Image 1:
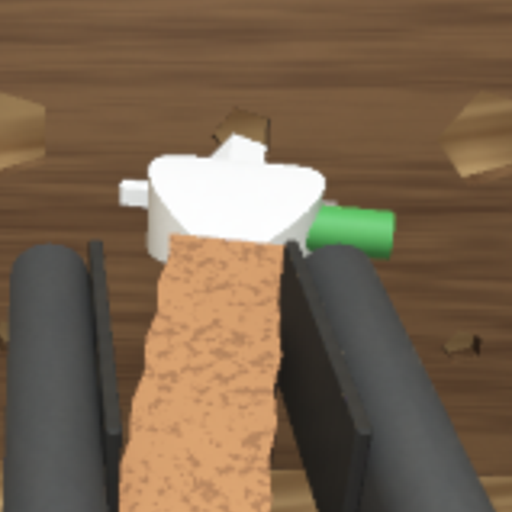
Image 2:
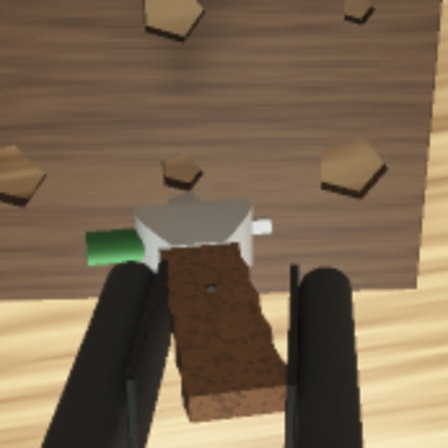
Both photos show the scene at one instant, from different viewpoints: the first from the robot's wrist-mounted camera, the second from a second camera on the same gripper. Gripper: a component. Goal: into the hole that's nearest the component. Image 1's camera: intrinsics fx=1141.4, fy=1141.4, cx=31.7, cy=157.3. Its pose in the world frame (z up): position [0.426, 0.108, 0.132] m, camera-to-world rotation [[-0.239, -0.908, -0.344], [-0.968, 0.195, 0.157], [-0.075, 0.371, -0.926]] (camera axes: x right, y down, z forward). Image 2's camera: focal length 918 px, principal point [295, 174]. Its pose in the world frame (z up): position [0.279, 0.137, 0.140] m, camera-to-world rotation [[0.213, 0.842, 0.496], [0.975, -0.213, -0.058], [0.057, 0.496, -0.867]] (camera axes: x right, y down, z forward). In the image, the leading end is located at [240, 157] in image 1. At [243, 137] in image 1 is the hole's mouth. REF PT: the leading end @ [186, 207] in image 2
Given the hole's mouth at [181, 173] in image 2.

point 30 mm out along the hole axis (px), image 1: [267, 227]
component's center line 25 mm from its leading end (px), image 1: [225, 267]
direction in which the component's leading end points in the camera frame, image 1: [0.22, -0.51, 0.83]
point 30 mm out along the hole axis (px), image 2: [172, 259]
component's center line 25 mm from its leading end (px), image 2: [201, 263]
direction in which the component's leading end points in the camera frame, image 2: [-0.21, -0.34, 0.92]
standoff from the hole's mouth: 10.9 mm
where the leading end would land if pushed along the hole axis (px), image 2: [188, 178]
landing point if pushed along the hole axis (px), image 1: [233, 128]
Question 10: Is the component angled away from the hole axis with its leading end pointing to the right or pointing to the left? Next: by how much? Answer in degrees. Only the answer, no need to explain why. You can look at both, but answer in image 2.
left, 7.6°
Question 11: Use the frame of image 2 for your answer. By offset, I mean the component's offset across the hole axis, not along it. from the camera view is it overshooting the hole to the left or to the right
to the right
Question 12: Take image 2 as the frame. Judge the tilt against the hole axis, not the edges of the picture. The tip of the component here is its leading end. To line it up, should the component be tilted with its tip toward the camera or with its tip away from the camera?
Tilt it 10.3° with its tip toward the camera.
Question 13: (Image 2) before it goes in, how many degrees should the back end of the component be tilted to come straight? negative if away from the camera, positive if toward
-10.3°
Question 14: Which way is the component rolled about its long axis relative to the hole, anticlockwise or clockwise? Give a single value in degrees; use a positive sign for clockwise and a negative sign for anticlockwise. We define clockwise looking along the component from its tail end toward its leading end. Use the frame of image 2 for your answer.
0.9
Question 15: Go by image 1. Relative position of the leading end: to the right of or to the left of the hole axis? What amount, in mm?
left, 1.0 mm
